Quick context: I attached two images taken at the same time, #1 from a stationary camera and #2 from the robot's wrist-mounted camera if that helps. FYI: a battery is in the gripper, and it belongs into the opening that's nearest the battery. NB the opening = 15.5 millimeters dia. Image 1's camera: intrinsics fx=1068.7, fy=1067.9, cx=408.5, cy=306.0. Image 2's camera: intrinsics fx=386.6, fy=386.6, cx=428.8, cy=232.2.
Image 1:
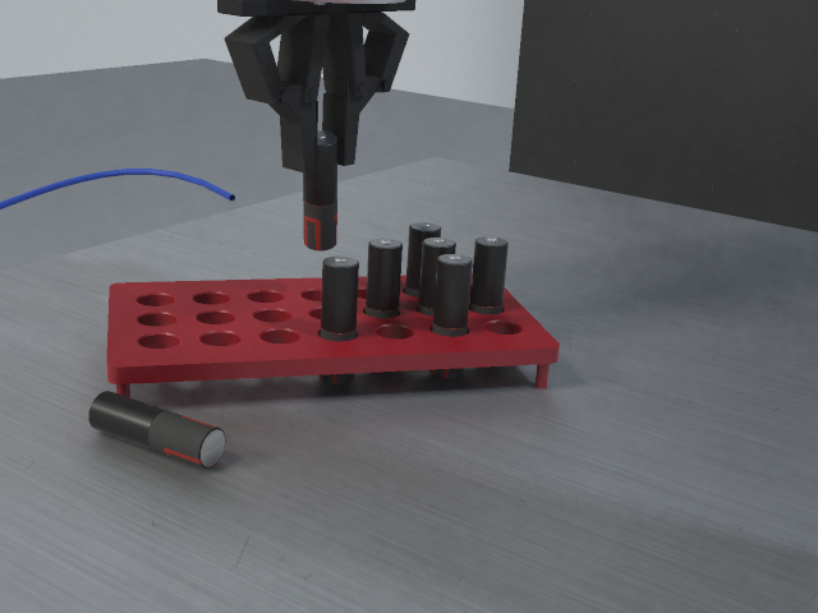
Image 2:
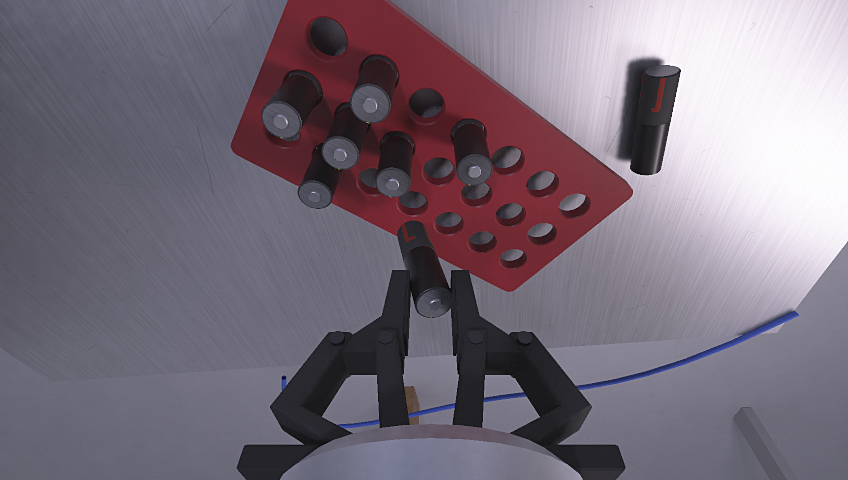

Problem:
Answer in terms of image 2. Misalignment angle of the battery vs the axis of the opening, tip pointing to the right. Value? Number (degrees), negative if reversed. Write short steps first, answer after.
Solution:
Tip at (412, 233)
50 mm back along its center line: (434, 303)
If it were straight, that would be at (407, 320)
The difference has a component of 25.6 px to the right
At about 2.74 px/mm, that's 25.6 / 2.74 = 9.3 mm
Its back end leans asin(9.3 / 50) = 11° that way, so its tip points to the left
Answer: -11
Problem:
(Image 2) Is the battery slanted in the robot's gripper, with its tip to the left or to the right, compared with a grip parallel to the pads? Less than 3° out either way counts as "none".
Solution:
Left
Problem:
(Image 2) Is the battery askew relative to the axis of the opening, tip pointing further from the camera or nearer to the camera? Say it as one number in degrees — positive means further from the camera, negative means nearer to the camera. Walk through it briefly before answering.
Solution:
Tip at (412, 233)
50 mm back along its center line: (434, 303)
If it were straight, that would be at (407, 320)
The difference has a component of 14.8 px nearer to the camera
At about 1.73 px/mm, that's 14.8 / 1.73 = 8.6 mm
Its back end leans asin(8.6 / 50) = 10° that way, so its tip points further from the camera
Answer: 10
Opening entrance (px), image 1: (319, 294)
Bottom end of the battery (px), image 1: (320, 242)
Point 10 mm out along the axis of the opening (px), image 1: (319, 273)
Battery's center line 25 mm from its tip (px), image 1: (320, 192)
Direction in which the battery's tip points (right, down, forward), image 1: [-0.04, 0.82, 0.57]
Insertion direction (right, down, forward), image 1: [-0.06, 0.94, 0.34]
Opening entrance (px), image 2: (412, 204)
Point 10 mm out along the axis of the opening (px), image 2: (411, 216)
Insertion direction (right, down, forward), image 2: [0.00, -0.65, 0.76]
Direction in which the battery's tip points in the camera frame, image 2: [-0.20, -0.50, 0.84]
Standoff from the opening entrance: 24.3 mm
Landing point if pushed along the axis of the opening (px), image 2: (413, 203)
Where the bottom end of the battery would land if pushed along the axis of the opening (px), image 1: (318, 295)
